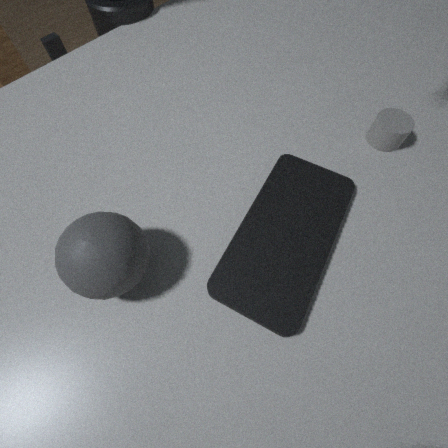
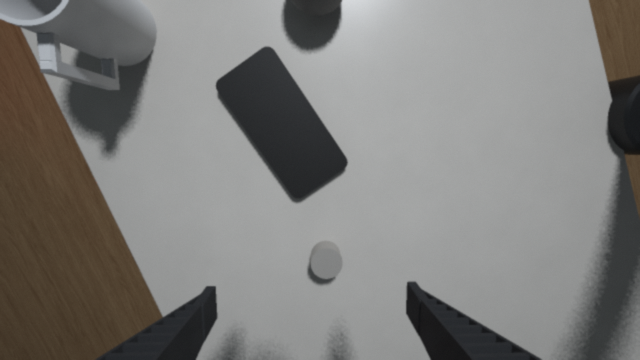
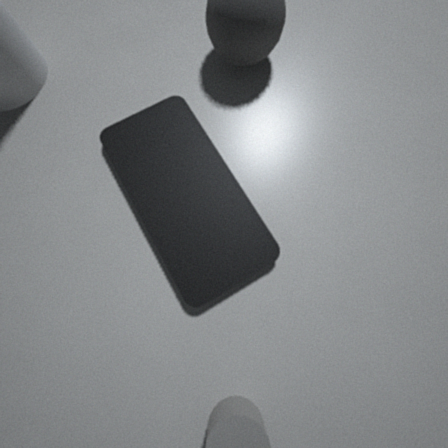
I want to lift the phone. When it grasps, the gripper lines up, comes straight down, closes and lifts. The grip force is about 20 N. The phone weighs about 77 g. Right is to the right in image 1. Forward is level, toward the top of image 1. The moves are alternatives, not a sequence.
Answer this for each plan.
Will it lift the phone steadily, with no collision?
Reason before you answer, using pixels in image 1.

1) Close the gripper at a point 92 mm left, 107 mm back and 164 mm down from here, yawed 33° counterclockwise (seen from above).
Open fingertips: (215, 239) and (340, 304)
Their height above the table: 6 mm
Way in: clear.
The fingers overlap it by 3 mm from their tips.
Width at the pads: 72 mm
Once gripped, the pads press on it head-on.
Weight: about 77 g
Center of mass: (286, 232), 35 mm horizontally from the middle of where it's gripped
The pads can hold that.
Answer: Yes

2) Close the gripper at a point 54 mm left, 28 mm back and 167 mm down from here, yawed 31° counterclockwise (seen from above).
Open fingertips: (258, 163) and (365, 213)
Their height above the table: 3 mm
Way in: clear.
The fingers overlap it by 6 mm from their tips.
Width at the pads: 72 mm
Once gripped, the pads press on it head-on.
Weight: about 77 g
Center of mass: (286, 232), 52 mm horizontally from the middle of where it's gripped
The pads can hold that.
Answer: Yes

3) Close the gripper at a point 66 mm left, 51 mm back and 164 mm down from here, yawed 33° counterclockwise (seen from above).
Open fingertips: (245, 183) and (359, 235)
Their height above the table: 6 mm
Way in: clear.
The fingers overlap it by 3 mm from their tips.
Width at the pads: 71 mm
Once gripped, the pads press on it head-on.
Weight: about 77 g
Center of mass: (286, 232), 26 mm horizontally from the middle of where it's gripped
The pads can hold that.
Answer: Yes

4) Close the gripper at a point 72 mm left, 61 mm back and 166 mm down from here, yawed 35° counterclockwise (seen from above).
Open fingertips: (238, 194) and (354, 245)
Their height above the table: 5 mm
Way in: clear.
The fingers overlap it by 4 mm from their tips.
Width at the pads: 71 mm
Once gripped, the pads press on it head-on.
Weight: about 77 g
Center of mass: (286, 232), 15 mm horizontally from the middle of where it's gripped
The pads can hold that.
Answer: Yes

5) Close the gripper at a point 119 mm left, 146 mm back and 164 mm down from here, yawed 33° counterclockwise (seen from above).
Open fingertips: (178, 287) and (310, 365)
Their height above the table: 7 mm
Way in: clear.
The fingers overlap it by 2 mm from their tips.
They only catch its edge, so the first finger pushes it aside.
Answer: No
